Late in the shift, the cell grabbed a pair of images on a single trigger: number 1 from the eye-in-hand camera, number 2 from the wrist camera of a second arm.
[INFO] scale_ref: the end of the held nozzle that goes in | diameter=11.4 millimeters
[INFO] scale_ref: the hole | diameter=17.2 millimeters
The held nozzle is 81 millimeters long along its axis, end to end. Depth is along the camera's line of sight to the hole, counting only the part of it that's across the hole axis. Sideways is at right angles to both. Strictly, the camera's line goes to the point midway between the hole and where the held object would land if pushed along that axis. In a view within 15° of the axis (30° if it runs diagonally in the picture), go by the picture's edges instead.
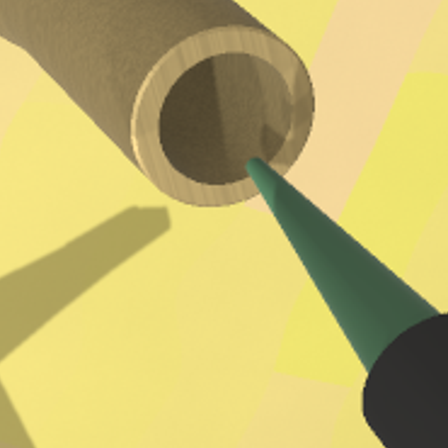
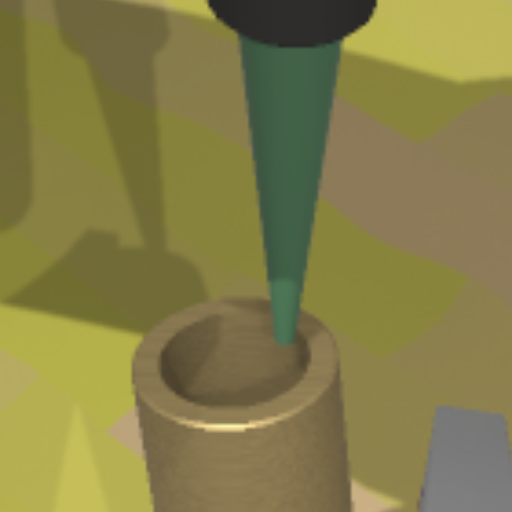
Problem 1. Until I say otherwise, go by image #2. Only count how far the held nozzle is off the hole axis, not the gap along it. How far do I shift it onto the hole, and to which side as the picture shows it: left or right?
6 mm to the left

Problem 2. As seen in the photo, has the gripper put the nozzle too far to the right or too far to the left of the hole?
It has put it too far to the right.

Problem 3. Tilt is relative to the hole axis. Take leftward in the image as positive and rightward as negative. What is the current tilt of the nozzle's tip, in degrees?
5°

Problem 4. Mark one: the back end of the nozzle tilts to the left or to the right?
right

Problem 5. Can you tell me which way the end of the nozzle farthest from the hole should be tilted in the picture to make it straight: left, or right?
Left

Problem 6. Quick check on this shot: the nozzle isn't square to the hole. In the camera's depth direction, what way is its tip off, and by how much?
Away from the camera, 3°
